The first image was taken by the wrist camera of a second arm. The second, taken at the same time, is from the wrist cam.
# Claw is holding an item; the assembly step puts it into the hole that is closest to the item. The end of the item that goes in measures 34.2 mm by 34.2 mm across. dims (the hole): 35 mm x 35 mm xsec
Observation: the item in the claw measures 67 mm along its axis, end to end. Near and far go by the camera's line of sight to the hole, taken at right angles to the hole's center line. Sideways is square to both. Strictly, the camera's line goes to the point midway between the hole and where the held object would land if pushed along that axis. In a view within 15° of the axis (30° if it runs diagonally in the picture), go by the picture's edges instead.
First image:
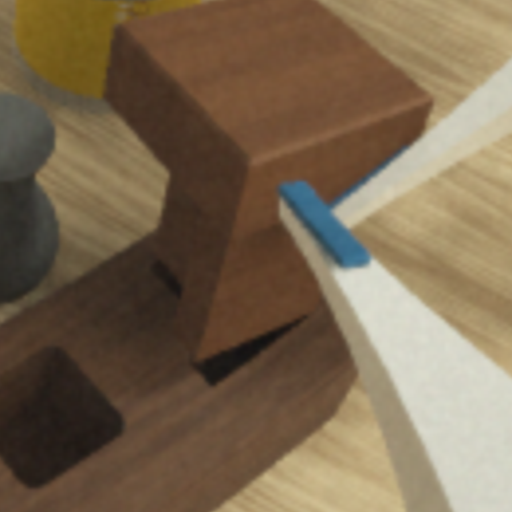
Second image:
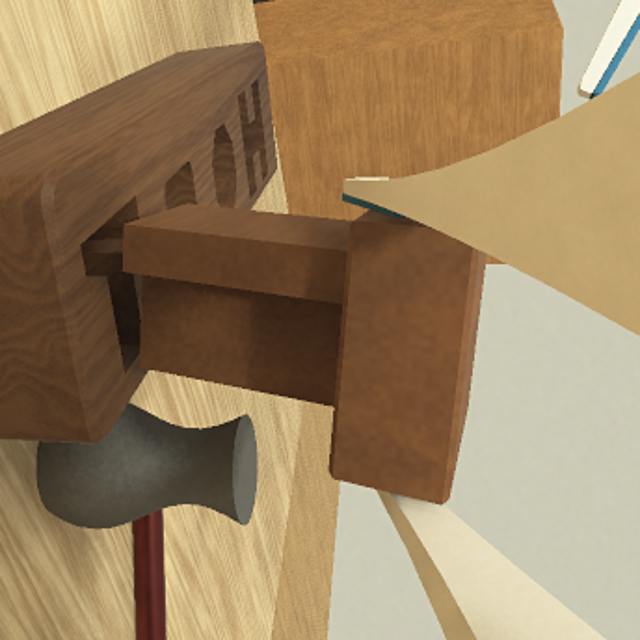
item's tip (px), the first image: (216, 287)
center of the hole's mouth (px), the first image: (217, 299)
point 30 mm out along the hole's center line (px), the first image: (242, 227)
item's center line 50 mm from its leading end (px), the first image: (258, 125)
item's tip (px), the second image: (155, 287)
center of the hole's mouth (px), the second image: (123, 290)
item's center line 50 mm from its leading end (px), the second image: (381, 321)
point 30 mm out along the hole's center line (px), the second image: (252, 287)
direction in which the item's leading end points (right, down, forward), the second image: [-0.90, -0.12, 0.43]
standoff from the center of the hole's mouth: 7.1 mm
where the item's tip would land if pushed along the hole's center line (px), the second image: (126, 287)
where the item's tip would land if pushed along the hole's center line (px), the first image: (210, 303)
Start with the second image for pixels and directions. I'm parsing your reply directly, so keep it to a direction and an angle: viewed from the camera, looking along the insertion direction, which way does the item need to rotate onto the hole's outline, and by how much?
counterclockwise 10.0°
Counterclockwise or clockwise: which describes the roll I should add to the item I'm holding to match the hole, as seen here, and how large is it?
Counterclockwise, 10.0°.
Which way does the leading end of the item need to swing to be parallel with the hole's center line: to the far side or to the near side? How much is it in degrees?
near side, 4.0°
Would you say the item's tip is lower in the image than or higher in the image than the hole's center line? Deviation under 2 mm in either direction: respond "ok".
ok
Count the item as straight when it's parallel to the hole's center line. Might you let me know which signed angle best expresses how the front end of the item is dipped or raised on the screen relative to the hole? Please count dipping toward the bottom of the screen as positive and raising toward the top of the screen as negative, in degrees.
-9.5°
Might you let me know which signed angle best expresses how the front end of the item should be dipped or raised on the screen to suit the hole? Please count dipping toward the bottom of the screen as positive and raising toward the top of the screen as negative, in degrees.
+9.5°
